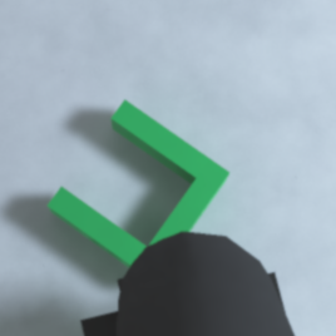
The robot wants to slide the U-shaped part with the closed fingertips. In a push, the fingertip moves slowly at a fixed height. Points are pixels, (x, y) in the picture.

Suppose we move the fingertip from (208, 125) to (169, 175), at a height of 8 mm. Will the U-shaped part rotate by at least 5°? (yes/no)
no
